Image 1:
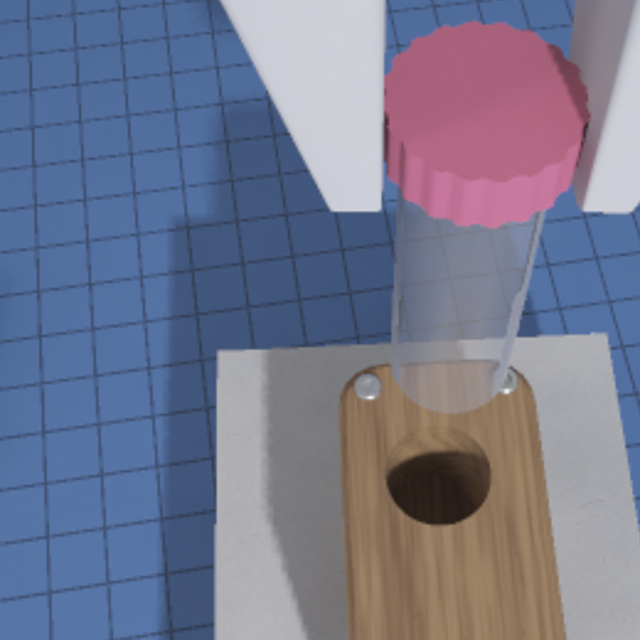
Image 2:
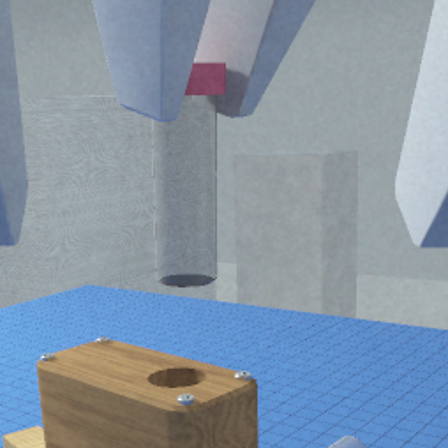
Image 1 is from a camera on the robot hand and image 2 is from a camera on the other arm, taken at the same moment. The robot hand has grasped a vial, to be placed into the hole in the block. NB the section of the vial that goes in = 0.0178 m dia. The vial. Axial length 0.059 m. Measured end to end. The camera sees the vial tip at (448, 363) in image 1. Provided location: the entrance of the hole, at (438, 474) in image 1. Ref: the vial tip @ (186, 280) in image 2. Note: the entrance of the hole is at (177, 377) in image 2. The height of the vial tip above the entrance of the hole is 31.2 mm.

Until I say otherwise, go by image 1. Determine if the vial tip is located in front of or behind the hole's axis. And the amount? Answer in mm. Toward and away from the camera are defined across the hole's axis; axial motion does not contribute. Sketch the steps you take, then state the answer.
Image 1: lower end at (448, 363), hole at (438, 474)
Image 2: lower end at (186, 280), hole at (177, 377)
Let g be the gap along the axis, d the offset away from image 1's camera, and s the offset to the right in image 1
s ≈ -1.2 mm
In image 1 it looks 16.7 mm out along the axis: 0.34 g + 0.94 d + 0.01 s = 16.7
In image 2 it looks 27.9 mm out along the axis: 0.94 g - 0.28 d - 0.17 s = 27.9
Solving: g = 31.4 mm, d = 6.4 mm
Answer: 6.4 mm behind

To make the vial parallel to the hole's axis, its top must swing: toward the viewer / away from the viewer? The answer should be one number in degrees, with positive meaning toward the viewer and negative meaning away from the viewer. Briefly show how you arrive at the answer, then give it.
If it were straight, the vial would be seen about 26° from end-on
It's seen about 29° from end-on
Its top leans 29 - 26 = 3° away from the viewer, so its lower end points toward the viewer
Answer: 3

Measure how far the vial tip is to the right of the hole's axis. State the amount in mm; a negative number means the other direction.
-1.2
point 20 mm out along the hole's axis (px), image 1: (445, 431)
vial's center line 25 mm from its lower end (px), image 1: (461, 273)
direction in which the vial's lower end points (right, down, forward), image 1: [-0.02, 0.49, 0.87]
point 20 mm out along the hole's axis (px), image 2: (173, 314)
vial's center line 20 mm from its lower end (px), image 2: (185, 211)
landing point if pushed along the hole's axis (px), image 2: (191, 381)
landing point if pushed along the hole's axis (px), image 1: (437, 439)

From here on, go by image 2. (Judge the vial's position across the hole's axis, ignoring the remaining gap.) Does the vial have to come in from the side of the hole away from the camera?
No

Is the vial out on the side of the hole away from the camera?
No
